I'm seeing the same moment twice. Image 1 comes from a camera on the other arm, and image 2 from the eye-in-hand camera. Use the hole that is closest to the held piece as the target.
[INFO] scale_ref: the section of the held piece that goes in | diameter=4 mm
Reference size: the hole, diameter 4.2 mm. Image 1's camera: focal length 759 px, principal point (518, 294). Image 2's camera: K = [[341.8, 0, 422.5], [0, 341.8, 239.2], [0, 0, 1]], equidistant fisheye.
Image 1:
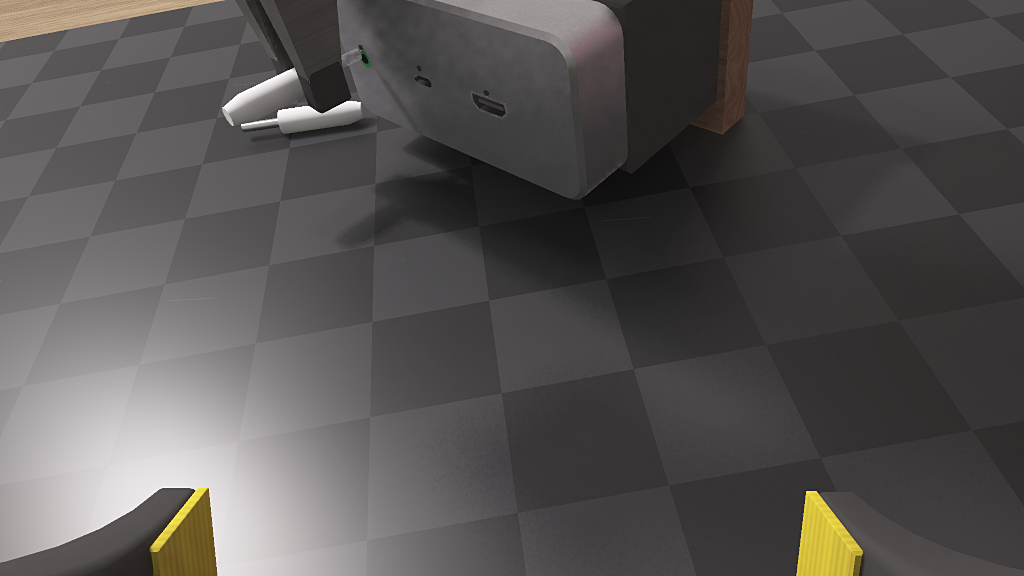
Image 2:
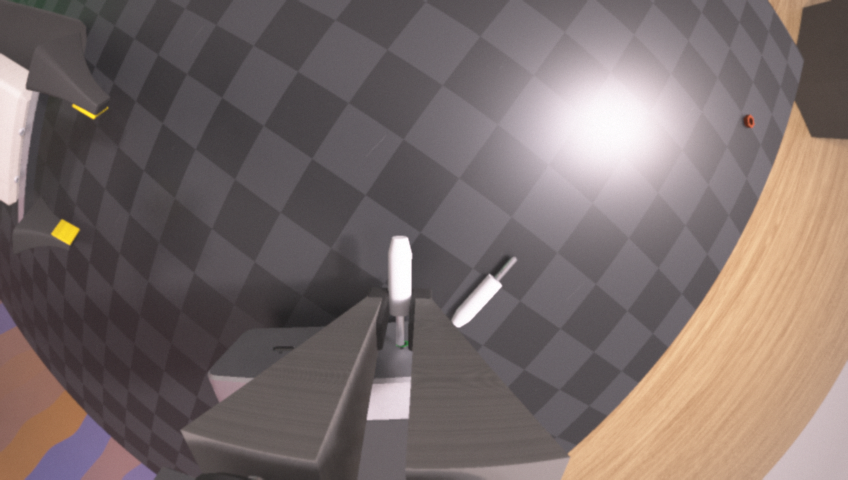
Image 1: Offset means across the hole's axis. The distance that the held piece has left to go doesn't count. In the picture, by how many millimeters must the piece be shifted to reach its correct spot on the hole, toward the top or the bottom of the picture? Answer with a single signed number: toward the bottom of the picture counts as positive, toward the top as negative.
+2.6 mm
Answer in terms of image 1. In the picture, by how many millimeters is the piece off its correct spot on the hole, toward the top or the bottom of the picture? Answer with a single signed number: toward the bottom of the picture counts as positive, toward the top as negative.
-2.6 mm
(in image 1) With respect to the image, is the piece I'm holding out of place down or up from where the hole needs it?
up
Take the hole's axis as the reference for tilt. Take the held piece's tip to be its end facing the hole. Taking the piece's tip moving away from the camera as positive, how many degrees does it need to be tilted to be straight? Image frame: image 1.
6°
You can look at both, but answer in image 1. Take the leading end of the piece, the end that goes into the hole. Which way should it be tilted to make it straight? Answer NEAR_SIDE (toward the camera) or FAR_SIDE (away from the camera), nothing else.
FAR_SIDE
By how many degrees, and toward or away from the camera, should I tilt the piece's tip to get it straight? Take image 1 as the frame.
6 degrees, away from the camera.
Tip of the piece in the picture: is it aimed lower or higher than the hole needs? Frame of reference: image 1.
lower
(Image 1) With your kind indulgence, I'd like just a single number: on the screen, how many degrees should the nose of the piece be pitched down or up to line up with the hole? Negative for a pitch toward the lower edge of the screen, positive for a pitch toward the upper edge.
+3°
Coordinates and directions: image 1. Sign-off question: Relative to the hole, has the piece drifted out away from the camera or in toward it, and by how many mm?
In toward the camera, 2.4 mm
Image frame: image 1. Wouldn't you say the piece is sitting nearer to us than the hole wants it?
Yes
